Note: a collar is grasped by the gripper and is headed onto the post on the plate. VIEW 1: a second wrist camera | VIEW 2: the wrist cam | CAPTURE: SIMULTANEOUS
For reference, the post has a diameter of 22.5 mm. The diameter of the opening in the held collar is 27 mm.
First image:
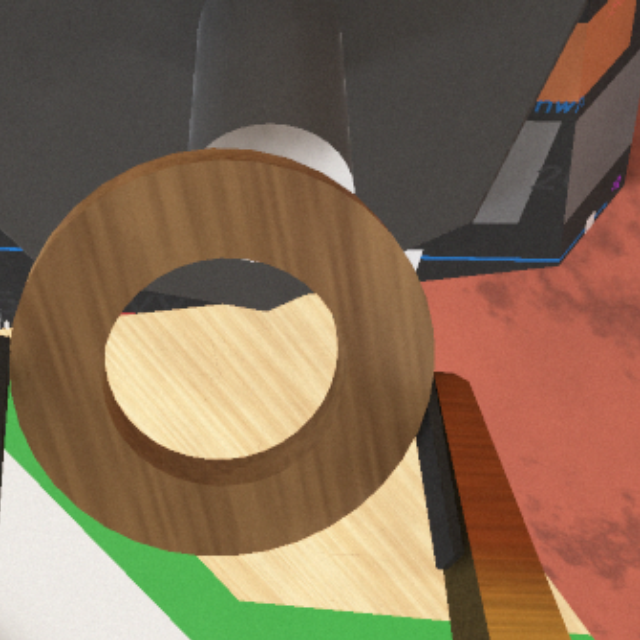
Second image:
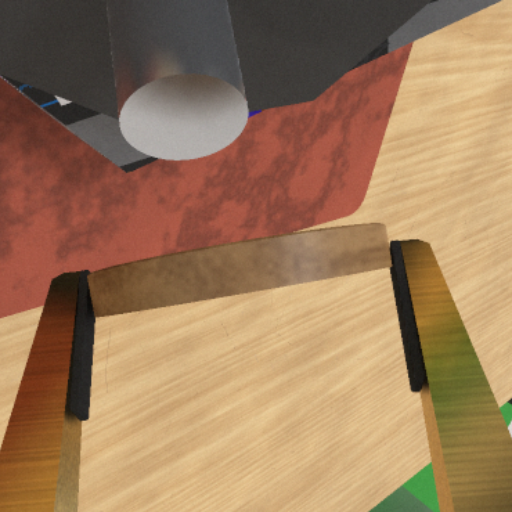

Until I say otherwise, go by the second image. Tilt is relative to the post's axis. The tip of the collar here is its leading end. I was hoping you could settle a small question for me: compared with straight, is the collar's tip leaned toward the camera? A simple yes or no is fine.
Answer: Yes

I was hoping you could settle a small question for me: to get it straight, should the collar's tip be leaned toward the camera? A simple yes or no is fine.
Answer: No

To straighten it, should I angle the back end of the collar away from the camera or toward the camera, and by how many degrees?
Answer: Toward the camera, 26 degrees

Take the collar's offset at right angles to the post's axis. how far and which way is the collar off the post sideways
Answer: 5.1 mm right

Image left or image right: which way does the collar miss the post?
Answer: Image right

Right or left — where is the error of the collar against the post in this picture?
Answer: Right

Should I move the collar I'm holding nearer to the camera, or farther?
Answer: I should move it farther.

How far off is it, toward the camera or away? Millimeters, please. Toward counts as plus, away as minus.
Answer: +1.9 mm
